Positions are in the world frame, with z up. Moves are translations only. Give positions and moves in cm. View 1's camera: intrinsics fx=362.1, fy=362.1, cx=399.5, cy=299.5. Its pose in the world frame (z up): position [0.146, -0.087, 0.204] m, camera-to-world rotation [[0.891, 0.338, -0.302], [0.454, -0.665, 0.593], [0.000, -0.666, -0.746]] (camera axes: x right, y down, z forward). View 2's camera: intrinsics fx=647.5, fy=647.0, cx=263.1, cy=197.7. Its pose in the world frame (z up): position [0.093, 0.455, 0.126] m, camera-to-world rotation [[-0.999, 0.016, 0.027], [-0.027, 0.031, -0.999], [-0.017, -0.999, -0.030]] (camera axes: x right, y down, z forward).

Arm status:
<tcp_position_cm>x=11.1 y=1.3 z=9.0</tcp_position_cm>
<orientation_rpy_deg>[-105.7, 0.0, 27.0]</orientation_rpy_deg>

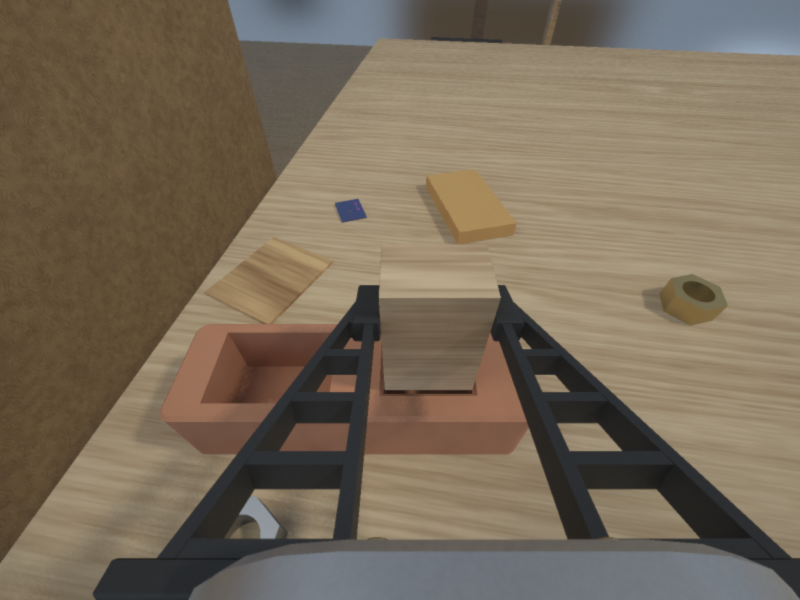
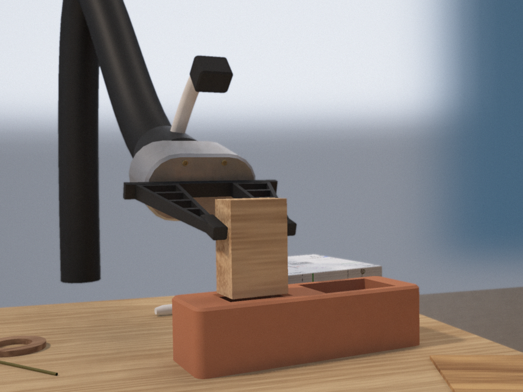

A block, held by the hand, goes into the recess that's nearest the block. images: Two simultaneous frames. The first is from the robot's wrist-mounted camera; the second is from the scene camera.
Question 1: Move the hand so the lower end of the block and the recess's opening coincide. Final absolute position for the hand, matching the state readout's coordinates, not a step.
x=11.1 y=1.3 z=8.9
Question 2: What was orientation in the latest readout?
[-105.7, 0.0, 27.0]
